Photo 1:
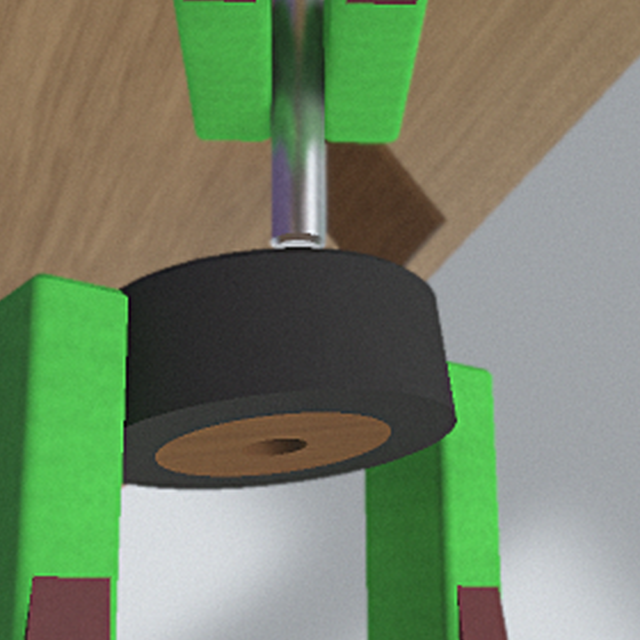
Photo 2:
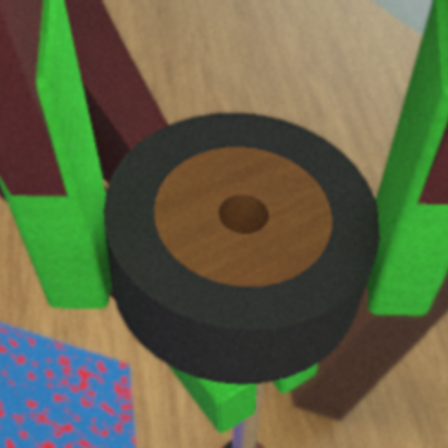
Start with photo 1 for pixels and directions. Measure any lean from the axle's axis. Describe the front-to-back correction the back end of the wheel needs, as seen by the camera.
Leaning away from the camera
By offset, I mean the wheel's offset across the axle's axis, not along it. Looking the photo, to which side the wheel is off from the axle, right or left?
Left
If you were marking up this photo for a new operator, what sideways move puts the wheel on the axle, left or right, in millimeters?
Right, 3 mm
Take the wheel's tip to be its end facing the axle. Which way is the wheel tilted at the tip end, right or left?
Left
